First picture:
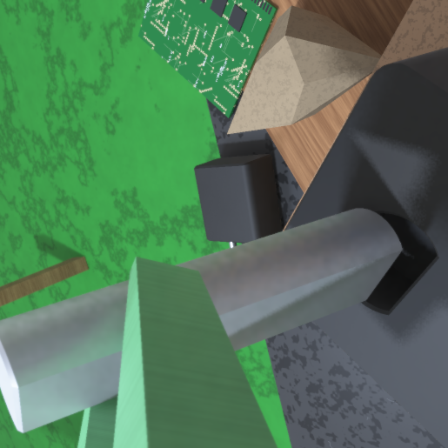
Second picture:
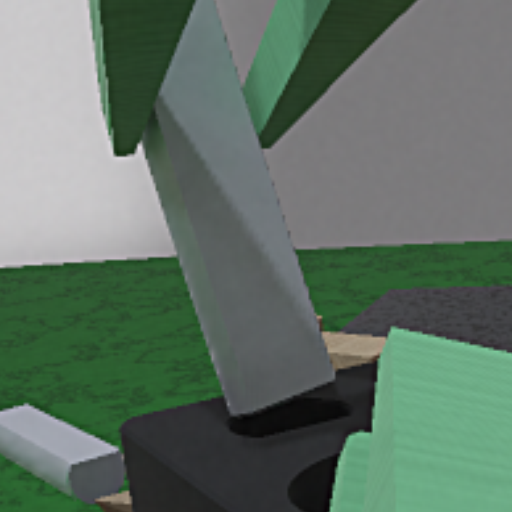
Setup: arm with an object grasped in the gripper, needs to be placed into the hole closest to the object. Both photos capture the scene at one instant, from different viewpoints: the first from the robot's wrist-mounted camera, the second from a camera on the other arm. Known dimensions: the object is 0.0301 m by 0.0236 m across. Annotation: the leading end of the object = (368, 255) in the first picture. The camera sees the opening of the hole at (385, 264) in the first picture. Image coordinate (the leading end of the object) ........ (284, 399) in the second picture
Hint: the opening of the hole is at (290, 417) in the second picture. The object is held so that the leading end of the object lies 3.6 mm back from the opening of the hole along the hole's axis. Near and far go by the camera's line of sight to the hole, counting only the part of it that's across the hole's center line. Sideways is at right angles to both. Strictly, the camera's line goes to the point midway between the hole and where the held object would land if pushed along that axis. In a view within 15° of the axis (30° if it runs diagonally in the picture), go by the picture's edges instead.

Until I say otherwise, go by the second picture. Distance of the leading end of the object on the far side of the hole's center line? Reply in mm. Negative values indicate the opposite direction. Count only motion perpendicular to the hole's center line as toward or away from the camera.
5.2
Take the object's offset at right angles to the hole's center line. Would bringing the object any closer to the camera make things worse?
No
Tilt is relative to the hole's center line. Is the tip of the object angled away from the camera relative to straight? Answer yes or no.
no
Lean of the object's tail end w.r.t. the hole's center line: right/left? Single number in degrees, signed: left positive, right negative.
12
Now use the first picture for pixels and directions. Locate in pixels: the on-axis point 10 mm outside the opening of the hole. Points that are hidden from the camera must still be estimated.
(367, 275)
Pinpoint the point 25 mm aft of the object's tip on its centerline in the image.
(304, 277)
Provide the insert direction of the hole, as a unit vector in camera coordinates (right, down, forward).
[0.75, -0.37, 0.54]
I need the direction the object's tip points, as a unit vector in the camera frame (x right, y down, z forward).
[0.89, -0.30, 0.34]
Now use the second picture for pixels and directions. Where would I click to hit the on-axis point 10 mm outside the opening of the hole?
(285, 380)
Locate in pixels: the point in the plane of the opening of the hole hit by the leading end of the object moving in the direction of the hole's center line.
(286, 412)
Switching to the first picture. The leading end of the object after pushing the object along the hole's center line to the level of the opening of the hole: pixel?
(374, 251)
